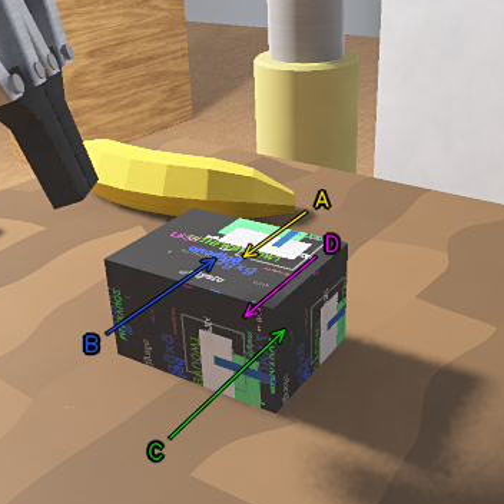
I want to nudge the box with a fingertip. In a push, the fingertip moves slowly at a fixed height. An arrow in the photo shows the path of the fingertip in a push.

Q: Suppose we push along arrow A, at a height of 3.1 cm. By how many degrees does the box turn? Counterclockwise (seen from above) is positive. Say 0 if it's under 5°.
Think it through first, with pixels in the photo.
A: The push goes from (305, 212) to (244, 256).
In the photo, it goes mostly left.
The center of mass is at (230, 299). Projected to the push's height, it's at (228, 267).
The push's line passes through the center of mass.
Pushing left, through the center of mass, slides it with almost no turn.
Answer: 0
